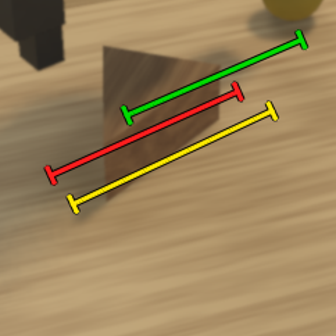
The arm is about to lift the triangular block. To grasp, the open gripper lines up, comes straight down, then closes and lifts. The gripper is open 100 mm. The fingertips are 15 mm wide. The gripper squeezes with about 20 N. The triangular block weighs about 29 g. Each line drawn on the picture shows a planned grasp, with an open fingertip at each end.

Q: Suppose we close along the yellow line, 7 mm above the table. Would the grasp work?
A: Yes
